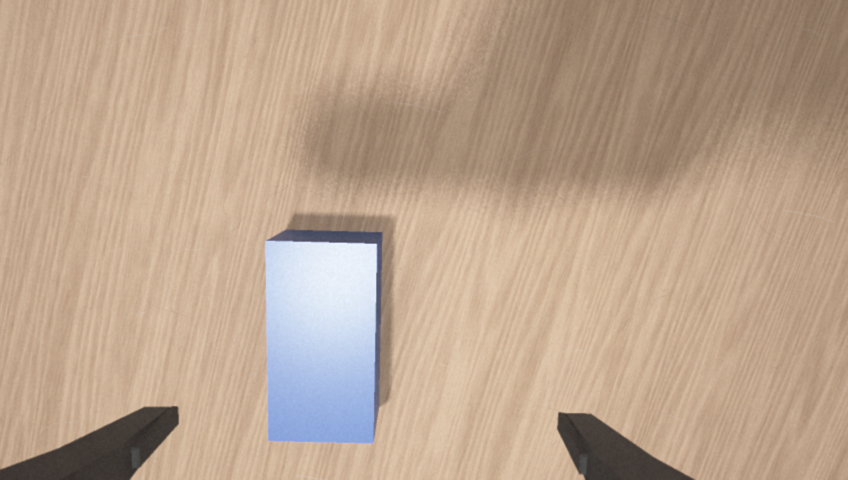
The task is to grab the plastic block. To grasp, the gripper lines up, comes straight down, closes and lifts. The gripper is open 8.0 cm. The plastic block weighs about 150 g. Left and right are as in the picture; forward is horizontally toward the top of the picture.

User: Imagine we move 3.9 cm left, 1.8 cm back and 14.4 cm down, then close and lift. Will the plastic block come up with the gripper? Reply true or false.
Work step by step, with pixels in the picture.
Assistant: Open fingertips: (228, 311) and (400, 314)
Their height above the table: 2.2 cm
Way in: clear.
The fingers overlap it by 1.5 cm from their tips.
Width at the pads: 4.7 cm
Once gripped, the pads press on it head-on.
Weight: about 150 g
Center of mass: (327, 332), 1.1 cm horizontally from the middle of where it's gripped
The pads can hold that.
Answer: true

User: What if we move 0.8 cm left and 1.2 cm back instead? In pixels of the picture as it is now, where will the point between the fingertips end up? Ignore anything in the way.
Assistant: (332, 468)
